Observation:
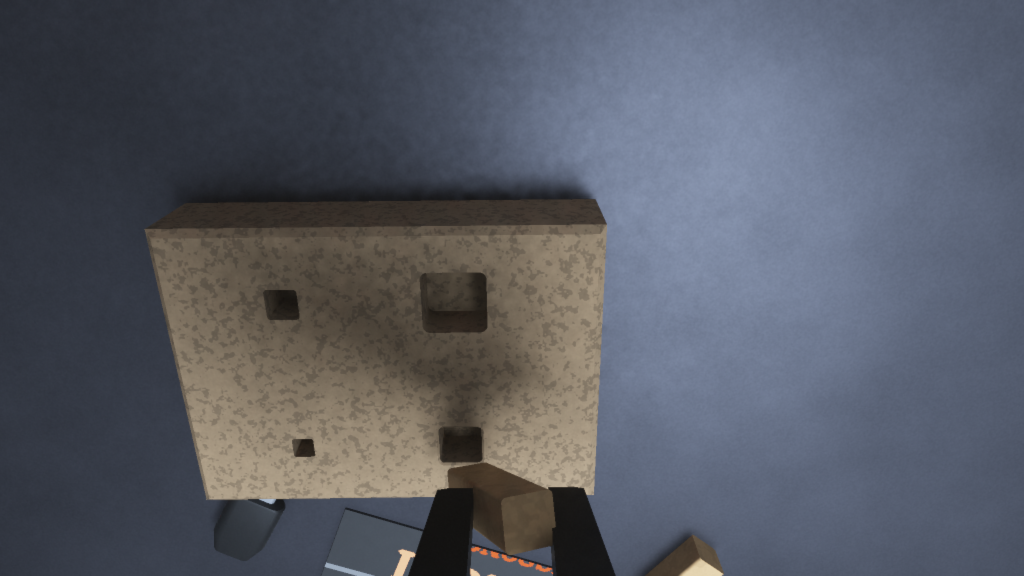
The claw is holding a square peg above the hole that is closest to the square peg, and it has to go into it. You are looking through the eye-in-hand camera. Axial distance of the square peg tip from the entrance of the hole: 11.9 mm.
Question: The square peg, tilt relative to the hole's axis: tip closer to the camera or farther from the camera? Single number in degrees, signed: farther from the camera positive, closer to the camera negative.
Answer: 31

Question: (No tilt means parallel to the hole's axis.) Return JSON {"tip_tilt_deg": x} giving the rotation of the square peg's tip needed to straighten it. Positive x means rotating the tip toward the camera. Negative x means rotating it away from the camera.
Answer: {"tip_tilt_deg": 31}

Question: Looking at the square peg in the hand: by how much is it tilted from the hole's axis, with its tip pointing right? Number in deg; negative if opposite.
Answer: -18

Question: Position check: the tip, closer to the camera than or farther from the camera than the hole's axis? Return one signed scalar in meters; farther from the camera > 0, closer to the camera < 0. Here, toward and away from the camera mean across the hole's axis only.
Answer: 0.0022

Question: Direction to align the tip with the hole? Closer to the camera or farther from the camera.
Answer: Closer

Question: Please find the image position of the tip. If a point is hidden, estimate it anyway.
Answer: (470, 487)

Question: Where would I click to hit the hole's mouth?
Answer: (460, 446)

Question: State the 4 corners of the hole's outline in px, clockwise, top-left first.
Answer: (438, 428), (481, 427), (482, 463), (440, 463)

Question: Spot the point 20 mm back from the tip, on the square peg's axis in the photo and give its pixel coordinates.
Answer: (500, 504)

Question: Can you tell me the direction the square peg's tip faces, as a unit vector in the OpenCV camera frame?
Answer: [-0.36, 0.10, 0.93]

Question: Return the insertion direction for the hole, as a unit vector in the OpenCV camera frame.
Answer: [-0.01, -0.39, 0.92]

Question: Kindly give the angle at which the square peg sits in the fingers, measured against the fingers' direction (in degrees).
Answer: 36

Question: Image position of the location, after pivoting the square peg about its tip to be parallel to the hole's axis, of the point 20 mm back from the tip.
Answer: (465, 554)

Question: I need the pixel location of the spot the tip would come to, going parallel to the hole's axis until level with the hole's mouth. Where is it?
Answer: (472, 454)
